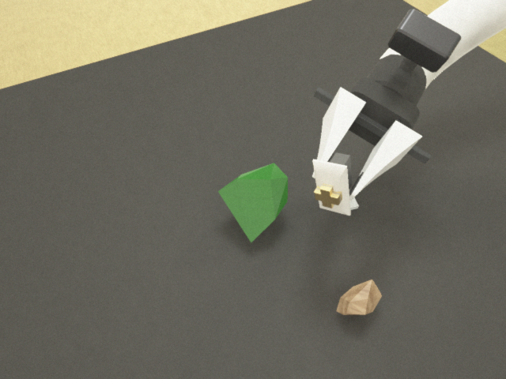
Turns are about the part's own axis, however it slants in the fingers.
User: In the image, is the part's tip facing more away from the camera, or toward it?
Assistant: toward
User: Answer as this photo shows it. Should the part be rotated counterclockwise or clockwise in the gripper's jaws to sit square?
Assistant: clockwise
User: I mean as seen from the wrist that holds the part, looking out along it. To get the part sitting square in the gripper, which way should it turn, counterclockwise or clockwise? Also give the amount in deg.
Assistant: 29° counterclockwise
